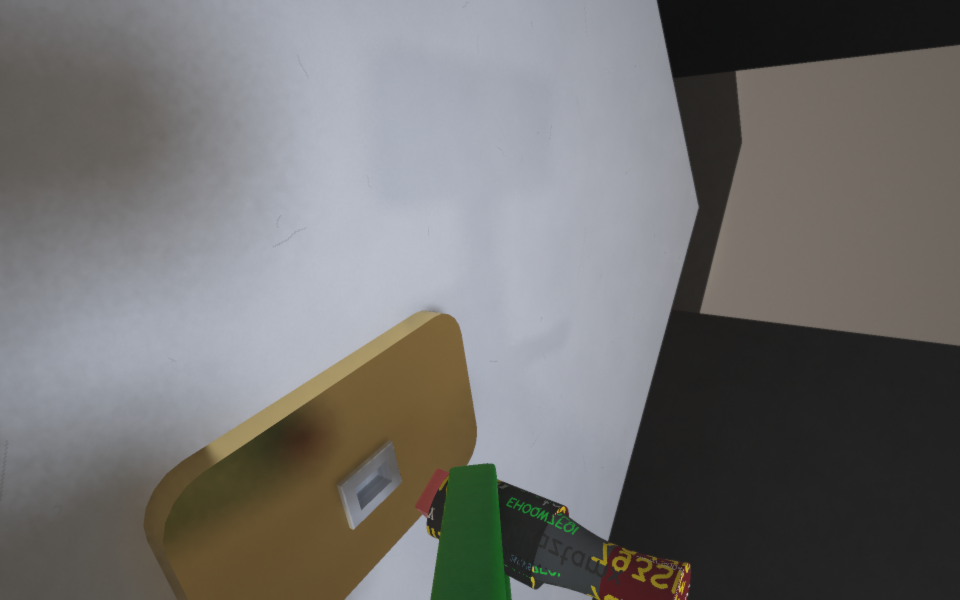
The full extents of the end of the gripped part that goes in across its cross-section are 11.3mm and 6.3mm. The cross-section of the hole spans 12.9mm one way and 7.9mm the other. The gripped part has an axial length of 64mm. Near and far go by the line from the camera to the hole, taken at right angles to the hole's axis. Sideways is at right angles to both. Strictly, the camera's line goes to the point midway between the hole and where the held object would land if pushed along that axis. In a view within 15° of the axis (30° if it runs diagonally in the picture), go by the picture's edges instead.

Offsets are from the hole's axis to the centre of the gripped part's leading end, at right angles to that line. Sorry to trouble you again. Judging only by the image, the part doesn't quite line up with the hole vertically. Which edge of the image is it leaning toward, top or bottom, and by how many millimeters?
Top, 4.0 mm

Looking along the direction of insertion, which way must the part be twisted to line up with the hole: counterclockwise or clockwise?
clockwise

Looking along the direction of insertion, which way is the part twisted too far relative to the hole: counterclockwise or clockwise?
counterclockwise

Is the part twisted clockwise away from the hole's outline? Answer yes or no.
No

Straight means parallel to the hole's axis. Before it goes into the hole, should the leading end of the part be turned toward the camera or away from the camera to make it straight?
toward

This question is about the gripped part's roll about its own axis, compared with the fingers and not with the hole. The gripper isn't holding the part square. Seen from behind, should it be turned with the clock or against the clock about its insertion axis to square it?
It should be turned with the clock.

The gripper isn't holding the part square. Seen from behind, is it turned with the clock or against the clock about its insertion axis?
It's turned against the clock.

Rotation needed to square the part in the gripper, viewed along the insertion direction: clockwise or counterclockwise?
Clockwise

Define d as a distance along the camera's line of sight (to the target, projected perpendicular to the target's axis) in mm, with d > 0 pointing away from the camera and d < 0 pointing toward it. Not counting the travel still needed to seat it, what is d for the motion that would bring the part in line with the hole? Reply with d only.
2.8
